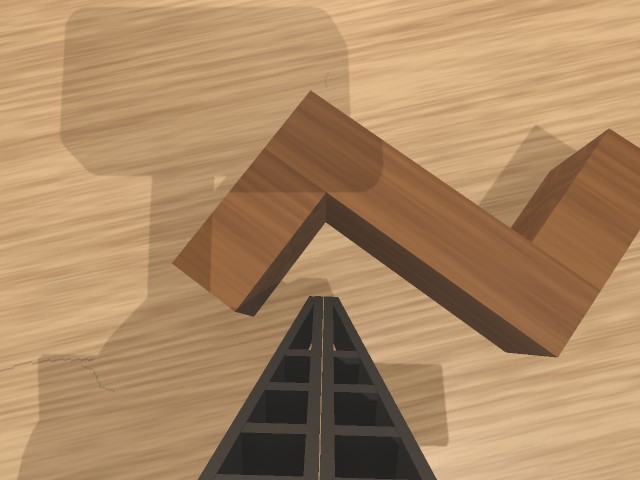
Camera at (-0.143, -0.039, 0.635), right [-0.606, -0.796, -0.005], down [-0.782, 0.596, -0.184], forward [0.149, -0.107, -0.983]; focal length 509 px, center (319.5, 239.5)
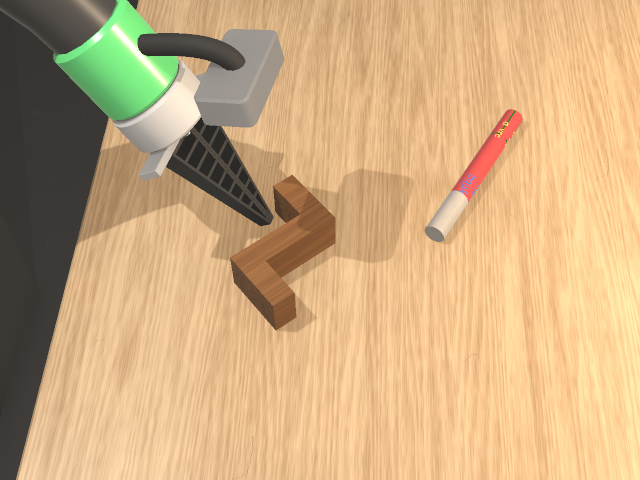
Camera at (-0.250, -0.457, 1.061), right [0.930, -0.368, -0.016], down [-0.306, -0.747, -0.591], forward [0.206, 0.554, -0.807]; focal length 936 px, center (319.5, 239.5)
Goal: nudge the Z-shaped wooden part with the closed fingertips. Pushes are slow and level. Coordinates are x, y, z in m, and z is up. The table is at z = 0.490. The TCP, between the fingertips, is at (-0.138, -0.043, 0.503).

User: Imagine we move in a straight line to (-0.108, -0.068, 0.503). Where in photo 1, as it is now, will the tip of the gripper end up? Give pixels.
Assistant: (330, 166)

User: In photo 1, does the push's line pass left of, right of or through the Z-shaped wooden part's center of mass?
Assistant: Left of it

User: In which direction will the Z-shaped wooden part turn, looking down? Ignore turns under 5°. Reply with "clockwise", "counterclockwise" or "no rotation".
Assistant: clockwise

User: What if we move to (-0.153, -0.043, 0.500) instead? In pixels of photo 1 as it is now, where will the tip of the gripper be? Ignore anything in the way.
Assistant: (357, 358)

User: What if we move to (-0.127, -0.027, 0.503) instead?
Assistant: (248, 316)

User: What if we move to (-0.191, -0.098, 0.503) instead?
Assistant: (621, 346)
